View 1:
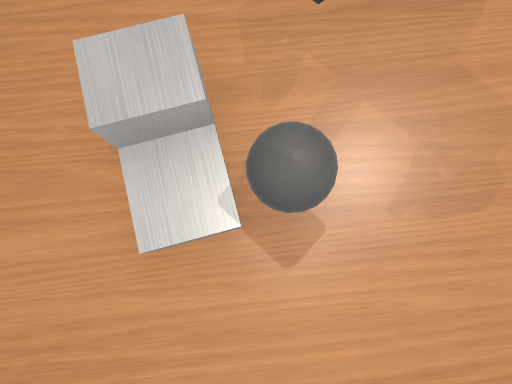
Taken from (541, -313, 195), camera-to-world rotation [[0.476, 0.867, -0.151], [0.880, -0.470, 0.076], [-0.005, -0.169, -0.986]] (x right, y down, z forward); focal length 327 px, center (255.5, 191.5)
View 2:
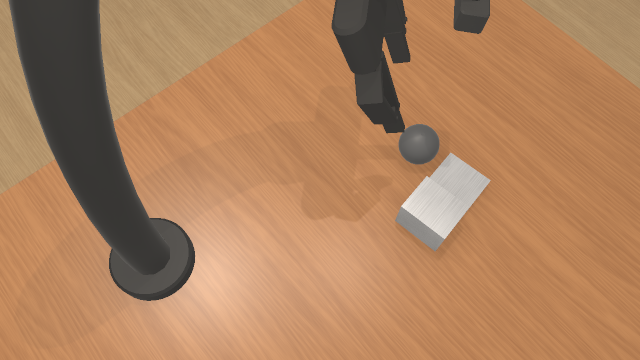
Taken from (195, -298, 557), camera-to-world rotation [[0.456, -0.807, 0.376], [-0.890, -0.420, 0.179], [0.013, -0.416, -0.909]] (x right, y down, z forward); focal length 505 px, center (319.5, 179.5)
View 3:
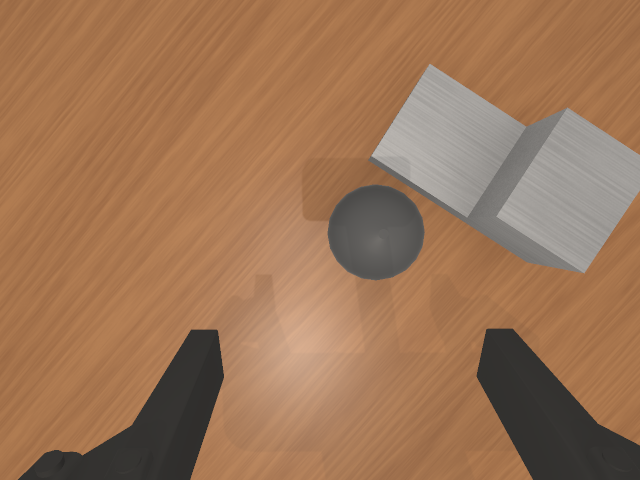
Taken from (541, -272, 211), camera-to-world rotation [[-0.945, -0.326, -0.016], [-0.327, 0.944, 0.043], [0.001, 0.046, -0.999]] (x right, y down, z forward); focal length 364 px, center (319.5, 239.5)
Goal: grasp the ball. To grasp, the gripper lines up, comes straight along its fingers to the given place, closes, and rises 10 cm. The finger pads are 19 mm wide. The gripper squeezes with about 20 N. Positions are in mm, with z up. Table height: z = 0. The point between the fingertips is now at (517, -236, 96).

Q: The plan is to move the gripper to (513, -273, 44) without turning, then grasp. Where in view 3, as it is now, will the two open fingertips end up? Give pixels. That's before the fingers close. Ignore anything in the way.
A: (287, 241) and (468, 241)

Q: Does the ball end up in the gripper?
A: No.
